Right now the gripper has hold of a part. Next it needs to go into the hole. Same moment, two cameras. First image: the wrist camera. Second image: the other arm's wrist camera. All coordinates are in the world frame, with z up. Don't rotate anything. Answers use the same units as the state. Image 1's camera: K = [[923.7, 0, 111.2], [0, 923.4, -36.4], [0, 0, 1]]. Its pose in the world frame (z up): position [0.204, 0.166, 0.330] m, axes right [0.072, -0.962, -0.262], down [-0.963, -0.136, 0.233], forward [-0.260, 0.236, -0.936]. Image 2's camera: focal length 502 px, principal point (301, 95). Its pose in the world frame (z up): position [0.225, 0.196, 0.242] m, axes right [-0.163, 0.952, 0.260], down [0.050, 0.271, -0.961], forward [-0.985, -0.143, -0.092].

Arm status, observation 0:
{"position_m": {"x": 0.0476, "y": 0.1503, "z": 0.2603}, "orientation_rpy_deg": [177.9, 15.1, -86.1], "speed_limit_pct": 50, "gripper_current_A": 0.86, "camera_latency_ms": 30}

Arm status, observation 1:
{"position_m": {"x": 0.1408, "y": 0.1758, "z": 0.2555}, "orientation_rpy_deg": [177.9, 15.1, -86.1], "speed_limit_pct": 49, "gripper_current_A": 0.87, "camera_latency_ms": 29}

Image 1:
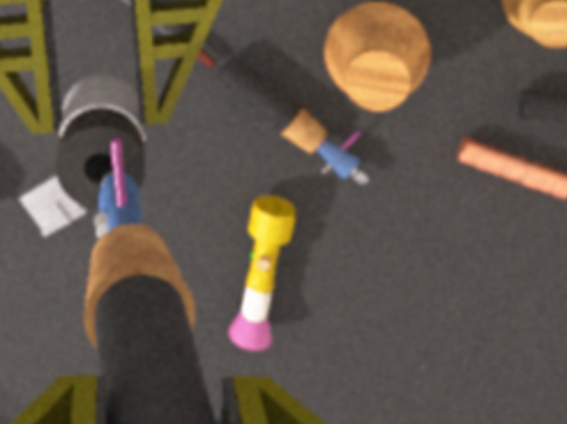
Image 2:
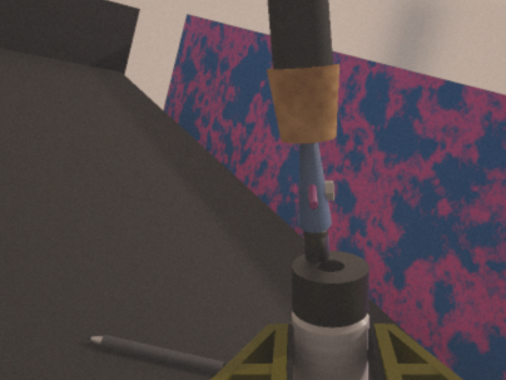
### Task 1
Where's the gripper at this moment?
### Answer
{"x": 0.1408, "y": 0.1758, "z": 0.2555}
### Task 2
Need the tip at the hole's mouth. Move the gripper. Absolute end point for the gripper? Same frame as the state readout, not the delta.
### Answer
{"x": 0.1429, "y": 0.1784, "z": 0.2556}
